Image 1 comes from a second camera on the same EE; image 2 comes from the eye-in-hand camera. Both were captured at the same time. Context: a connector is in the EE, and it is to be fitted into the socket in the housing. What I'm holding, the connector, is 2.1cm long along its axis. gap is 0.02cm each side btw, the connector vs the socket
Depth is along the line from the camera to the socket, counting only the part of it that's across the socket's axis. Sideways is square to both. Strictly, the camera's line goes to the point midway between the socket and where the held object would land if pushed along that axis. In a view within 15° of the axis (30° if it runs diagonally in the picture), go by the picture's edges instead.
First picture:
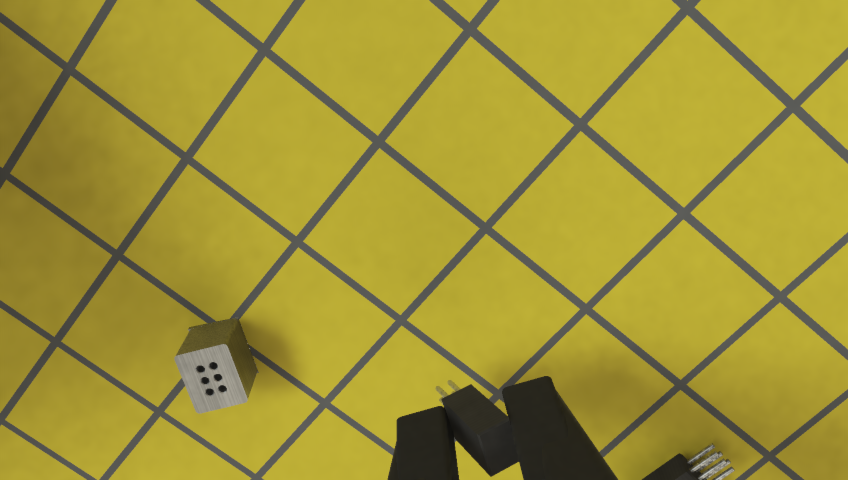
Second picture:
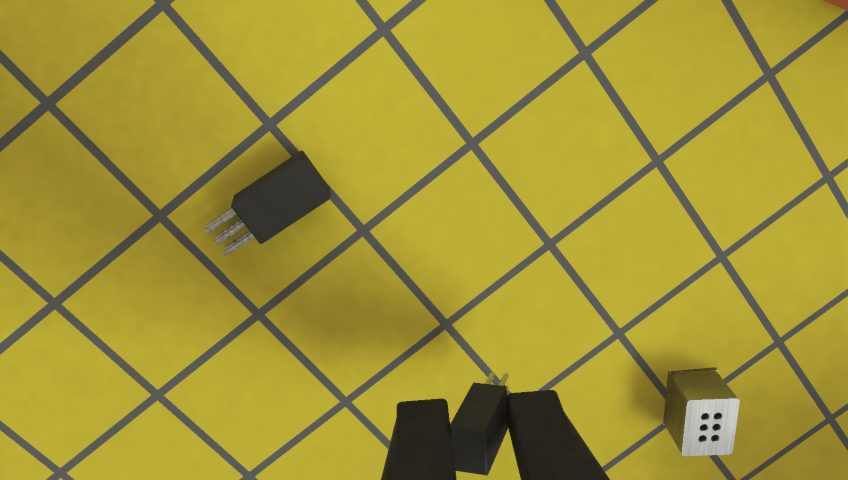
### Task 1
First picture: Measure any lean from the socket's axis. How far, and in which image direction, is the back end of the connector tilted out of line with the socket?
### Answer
19° to the right

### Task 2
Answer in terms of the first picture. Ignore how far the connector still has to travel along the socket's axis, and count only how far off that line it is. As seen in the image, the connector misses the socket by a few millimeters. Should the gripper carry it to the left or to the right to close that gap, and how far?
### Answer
To the left, 44.2 mm

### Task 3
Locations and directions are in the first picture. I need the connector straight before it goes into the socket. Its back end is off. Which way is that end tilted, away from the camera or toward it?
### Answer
Toward the camera.

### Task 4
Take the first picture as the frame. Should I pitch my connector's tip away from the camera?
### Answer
No.
